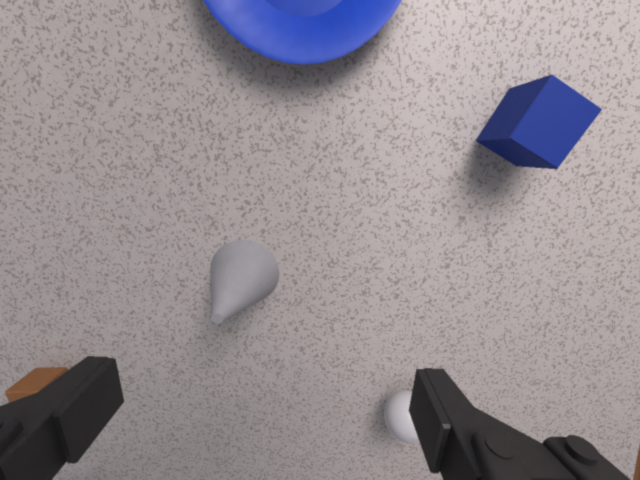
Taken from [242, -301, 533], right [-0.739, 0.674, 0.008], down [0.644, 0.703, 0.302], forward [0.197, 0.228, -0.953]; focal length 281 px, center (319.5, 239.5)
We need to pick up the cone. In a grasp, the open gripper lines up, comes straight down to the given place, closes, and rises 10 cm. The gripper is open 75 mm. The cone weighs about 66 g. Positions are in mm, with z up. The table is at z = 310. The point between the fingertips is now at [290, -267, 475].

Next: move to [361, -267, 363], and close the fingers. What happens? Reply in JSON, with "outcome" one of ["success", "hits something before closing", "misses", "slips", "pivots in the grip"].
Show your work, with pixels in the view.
Open fingertips: [167, 309] and [277, 313]
Their height above the table: 53 mm
Way in: clear.
The fingers overlap it by 17 mm from their tips.
Width at the pads: 19 mm
Once gripped, the pads press on it about 20° from head-on.
Weight: about 66 g
Center of mass: [238, 282], 4 mm horizontally from the middle of where it's gripped
The pads can hold that.
Answer: {"outcome": "success"}

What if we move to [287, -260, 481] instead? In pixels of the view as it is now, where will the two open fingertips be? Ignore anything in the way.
[134, 409] and [446, 419]

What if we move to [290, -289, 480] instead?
[19, 338] and [359, 351]

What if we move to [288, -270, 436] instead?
[184, 292] and [379, 300]

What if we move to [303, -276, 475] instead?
[64, 384] and [354, 394]
